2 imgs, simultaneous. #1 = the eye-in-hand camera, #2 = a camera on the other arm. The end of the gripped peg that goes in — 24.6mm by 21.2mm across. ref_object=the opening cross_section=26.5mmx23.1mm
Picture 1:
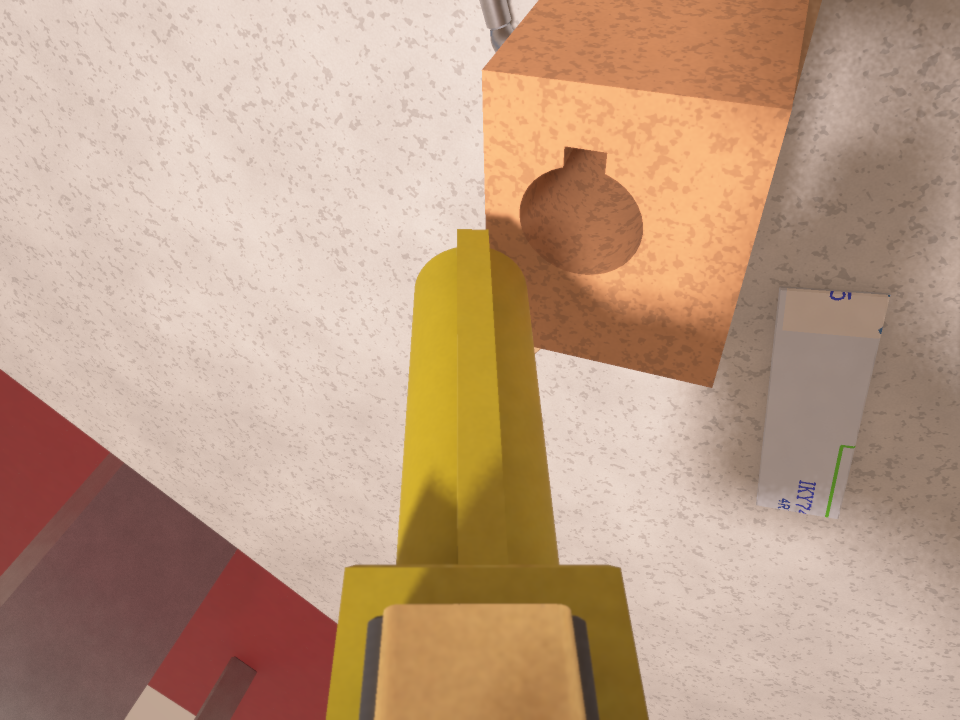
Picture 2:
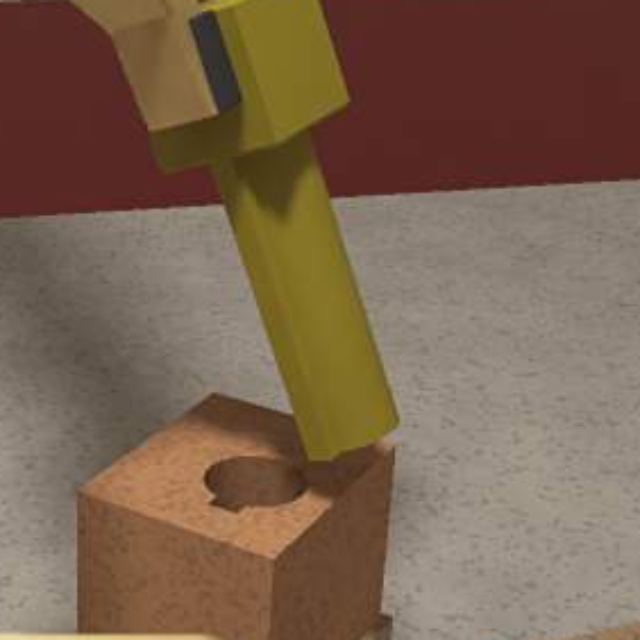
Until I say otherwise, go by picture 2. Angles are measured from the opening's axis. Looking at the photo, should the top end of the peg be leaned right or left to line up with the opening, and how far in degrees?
Right, 21°

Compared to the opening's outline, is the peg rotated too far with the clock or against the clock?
with

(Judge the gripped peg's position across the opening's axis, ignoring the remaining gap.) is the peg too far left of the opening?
no

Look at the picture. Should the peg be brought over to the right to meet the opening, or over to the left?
left

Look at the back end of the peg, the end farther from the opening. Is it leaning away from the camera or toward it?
Away
